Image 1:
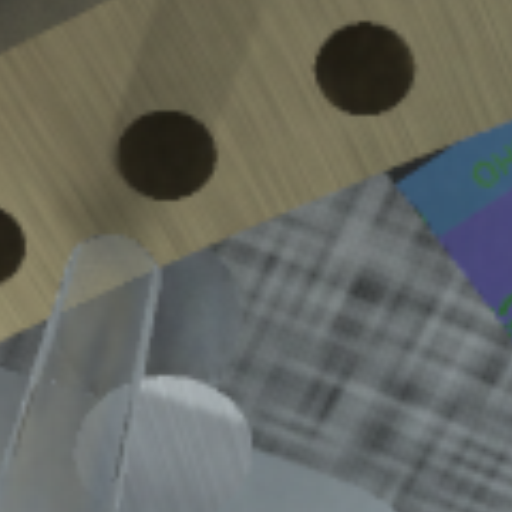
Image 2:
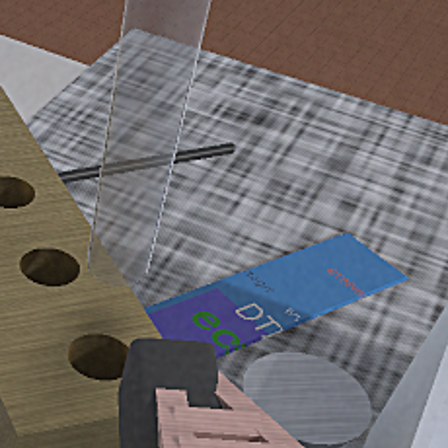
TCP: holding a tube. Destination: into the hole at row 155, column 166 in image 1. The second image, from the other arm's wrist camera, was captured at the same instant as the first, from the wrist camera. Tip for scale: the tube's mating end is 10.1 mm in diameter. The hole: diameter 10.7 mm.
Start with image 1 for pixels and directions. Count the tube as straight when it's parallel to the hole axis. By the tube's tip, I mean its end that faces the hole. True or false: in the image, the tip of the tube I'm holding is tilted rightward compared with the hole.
True
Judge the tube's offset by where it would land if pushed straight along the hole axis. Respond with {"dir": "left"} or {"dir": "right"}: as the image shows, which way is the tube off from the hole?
{"dir": "left"}
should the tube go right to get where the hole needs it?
yes
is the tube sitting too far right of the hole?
no
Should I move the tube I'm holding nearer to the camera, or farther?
I should move it nearer.
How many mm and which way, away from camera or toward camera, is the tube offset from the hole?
10 mm away from the camera.
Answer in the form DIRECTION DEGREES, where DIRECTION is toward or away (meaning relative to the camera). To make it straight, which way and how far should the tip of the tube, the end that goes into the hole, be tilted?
toward 3
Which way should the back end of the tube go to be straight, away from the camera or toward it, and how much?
Away from the camera, 3 degrees.
